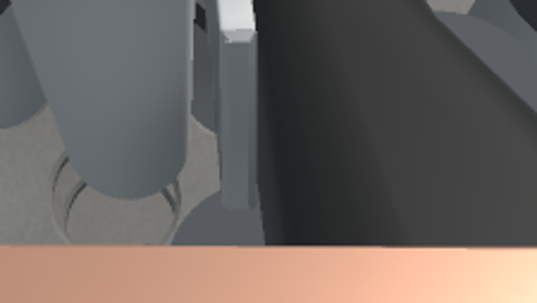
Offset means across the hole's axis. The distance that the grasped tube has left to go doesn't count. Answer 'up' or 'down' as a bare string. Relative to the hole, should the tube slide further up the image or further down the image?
down

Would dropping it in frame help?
Yes

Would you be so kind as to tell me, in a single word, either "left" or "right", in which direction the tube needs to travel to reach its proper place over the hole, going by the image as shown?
left

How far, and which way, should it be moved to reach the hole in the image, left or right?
2.6 mm left
